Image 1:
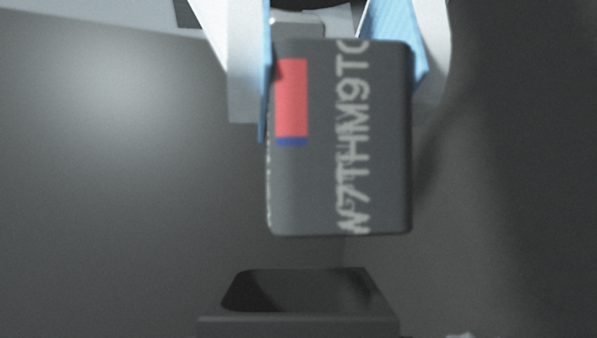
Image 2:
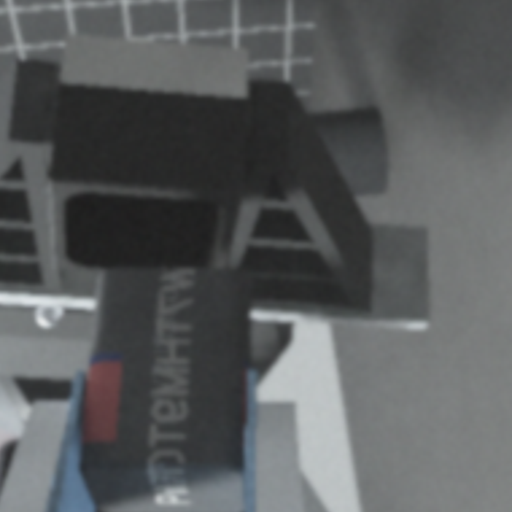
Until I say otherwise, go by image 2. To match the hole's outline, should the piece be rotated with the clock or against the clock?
with

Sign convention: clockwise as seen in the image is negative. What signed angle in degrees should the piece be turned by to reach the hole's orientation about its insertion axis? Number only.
-7.6

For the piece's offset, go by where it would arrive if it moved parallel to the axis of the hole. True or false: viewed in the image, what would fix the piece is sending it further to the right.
False

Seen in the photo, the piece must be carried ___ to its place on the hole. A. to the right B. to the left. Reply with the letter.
B
